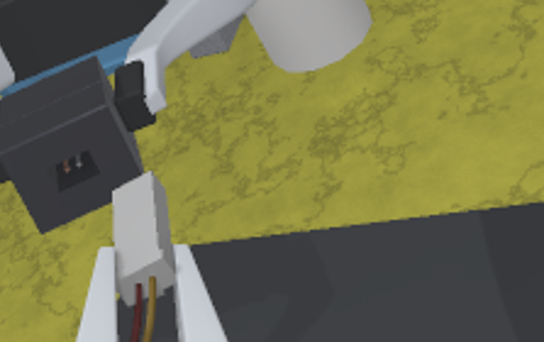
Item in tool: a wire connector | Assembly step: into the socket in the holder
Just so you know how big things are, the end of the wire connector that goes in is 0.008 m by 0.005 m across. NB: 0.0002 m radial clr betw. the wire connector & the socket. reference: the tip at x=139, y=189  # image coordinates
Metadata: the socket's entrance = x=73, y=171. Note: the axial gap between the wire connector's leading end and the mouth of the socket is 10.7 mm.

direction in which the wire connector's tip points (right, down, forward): [-0.06, -0.42, 0.90]
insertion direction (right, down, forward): [-0.14, -0.30, 0.94]
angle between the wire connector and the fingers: 0°
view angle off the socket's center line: 29°
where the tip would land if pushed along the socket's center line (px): x=132, y=160
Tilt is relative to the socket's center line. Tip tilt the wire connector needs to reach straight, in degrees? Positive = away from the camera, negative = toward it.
+7°
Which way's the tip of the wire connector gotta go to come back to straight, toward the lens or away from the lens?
Away
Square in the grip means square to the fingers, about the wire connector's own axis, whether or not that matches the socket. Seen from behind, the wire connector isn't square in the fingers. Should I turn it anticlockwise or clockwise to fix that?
clockwise
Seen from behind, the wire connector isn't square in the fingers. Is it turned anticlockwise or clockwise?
anticlockwise
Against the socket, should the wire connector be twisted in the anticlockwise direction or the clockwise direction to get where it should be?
clockwise
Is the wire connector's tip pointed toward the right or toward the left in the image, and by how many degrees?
Toward the right, 5°
